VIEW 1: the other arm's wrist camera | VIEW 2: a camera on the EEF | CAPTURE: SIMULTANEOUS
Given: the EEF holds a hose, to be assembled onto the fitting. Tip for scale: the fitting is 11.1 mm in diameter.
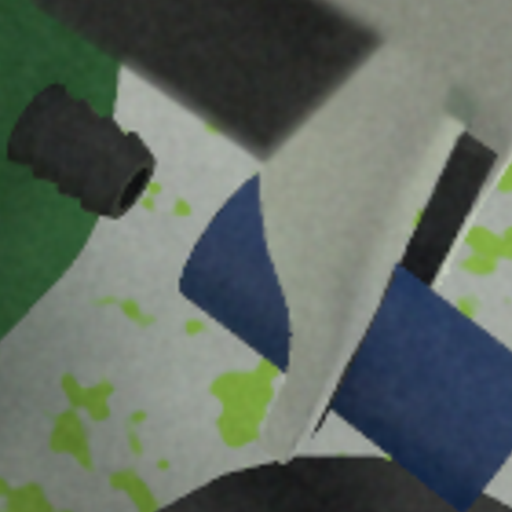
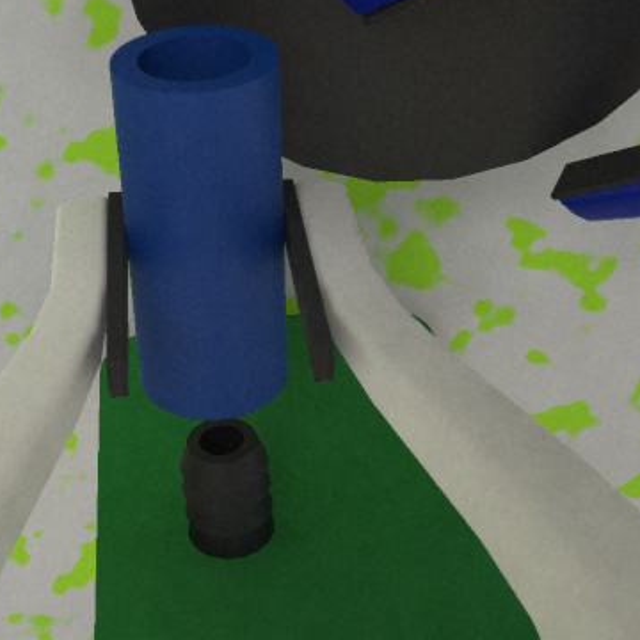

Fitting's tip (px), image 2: (221, 440)
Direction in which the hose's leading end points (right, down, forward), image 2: [0.06, 0.86, 0.50]
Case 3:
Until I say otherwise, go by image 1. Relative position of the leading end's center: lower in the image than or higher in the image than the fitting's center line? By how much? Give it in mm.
Higher, 1.7 mm
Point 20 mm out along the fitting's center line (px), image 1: (275, 285)
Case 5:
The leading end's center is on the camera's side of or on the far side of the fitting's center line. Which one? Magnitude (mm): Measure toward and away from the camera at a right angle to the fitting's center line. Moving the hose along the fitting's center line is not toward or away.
Camera's side, 2.6 mm
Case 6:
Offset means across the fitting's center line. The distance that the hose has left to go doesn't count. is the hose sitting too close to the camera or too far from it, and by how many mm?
too close to the camera, 2.6 mm
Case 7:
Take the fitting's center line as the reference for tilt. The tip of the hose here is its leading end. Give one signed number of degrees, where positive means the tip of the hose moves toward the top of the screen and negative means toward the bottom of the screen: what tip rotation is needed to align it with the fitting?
-2
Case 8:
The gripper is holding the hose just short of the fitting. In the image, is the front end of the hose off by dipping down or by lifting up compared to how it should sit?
up
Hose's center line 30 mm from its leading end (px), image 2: (199, 142)
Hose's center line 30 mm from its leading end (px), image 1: (442, 397)
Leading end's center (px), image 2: (214, 374)
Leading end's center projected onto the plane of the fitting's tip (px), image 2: (223, 457)
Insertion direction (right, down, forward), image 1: [-0.75, -0.58, 0.30]
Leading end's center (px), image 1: (225, 232)
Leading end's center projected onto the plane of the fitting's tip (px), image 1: (136, 171)
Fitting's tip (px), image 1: (133, 187)
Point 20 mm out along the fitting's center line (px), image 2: (206, 304)
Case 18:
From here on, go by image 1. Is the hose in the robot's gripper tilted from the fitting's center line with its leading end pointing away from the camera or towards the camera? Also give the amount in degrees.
Away, 1 degree
